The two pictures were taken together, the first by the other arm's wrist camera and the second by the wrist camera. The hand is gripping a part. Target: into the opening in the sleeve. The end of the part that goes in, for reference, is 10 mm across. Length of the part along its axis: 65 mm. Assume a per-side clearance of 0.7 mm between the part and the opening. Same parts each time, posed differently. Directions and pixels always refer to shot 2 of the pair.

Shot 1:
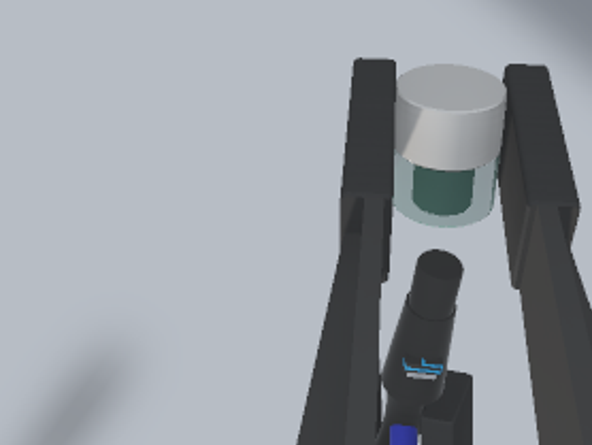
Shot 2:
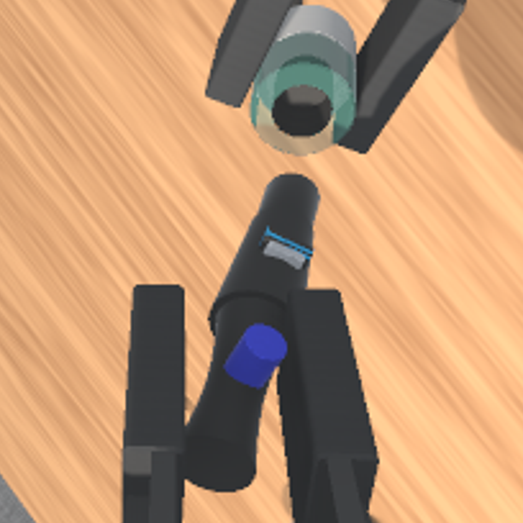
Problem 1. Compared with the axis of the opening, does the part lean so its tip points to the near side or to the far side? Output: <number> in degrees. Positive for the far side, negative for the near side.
0
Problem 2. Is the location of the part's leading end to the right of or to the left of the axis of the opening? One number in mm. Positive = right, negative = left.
-0.5
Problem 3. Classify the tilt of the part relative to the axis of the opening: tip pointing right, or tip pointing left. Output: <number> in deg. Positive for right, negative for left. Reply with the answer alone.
7
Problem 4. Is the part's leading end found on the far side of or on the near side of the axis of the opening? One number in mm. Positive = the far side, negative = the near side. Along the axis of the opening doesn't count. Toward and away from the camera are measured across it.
5.2

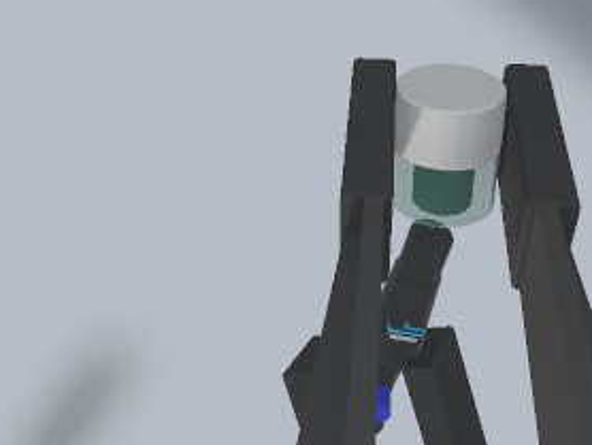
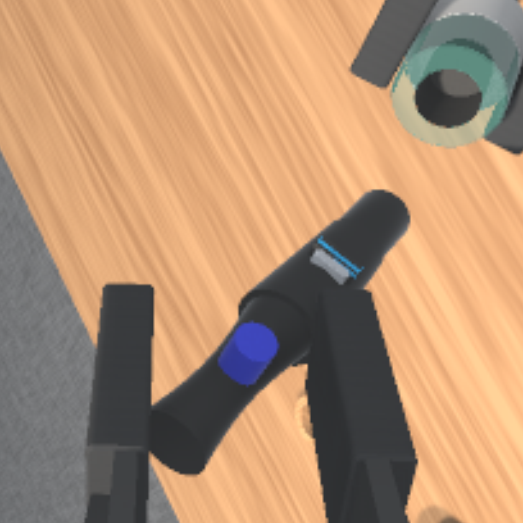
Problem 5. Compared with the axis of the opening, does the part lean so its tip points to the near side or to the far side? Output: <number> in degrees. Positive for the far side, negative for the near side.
-2
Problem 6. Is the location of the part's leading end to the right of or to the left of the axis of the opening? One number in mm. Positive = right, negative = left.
-2.2
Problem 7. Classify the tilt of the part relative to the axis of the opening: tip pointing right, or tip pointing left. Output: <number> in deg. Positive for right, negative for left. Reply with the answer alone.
13
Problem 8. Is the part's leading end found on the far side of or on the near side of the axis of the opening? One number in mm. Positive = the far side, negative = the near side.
13.8

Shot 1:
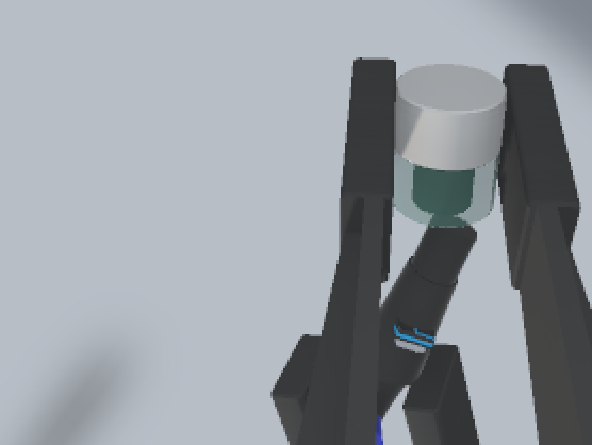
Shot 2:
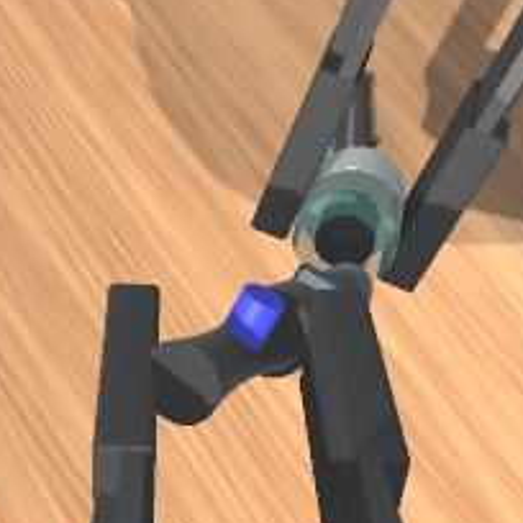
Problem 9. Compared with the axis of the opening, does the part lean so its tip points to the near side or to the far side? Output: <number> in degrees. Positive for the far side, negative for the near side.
14
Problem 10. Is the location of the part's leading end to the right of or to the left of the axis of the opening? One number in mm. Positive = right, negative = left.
2.5
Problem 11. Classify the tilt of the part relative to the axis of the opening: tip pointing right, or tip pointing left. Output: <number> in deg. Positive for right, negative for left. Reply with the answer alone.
18
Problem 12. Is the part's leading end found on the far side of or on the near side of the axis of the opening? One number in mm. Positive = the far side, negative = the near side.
4.8

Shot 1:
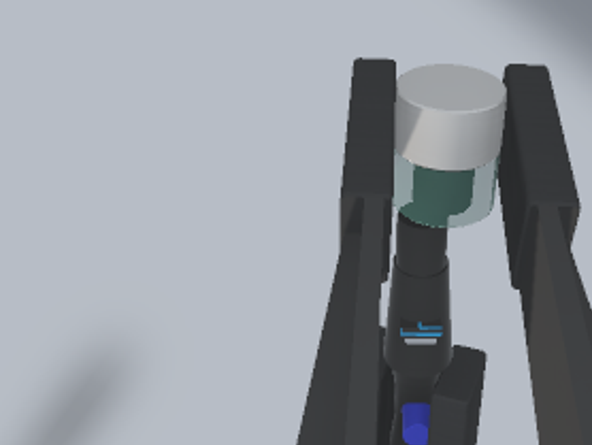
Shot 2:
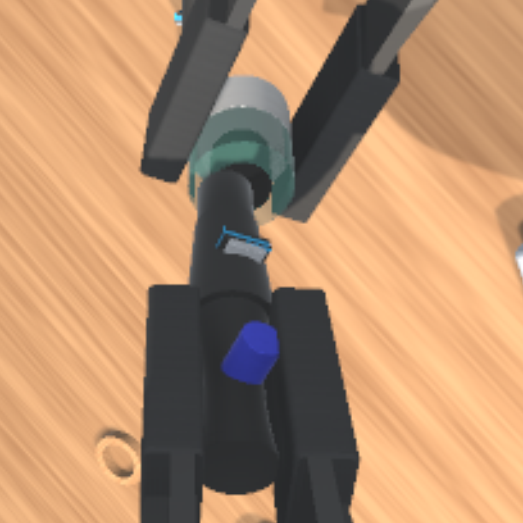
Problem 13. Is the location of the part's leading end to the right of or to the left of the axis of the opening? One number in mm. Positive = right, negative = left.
-3.0
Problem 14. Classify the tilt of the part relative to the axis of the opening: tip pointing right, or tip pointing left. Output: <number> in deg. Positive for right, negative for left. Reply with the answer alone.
-2
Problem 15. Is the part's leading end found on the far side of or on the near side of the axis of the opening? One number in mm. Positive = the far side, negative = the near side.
-1.8
